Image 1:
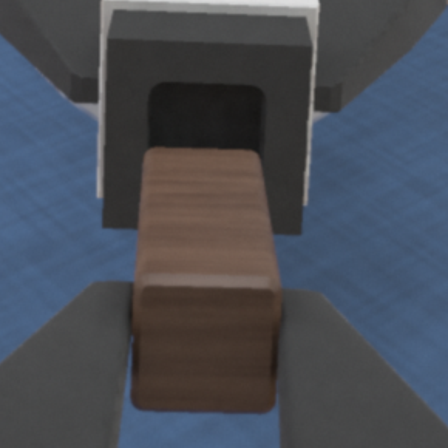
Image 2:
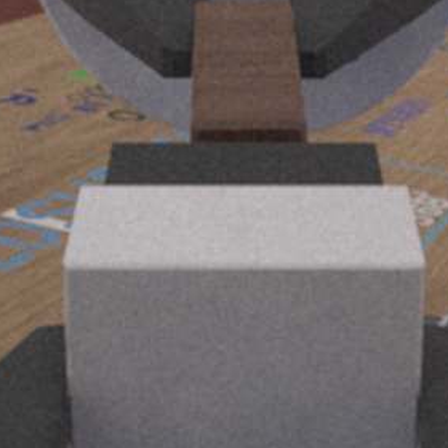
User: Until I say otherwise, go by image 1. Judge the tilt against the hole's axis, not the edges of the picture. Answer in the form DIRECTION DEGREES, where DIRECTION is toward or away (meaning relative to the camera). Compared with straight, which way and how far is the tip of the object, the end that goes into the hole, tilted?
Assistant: away 4

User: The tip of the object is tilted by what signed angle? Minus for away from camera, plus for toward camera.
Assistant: -4°

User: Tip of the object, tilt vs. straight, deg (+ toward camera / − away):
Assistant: -4°
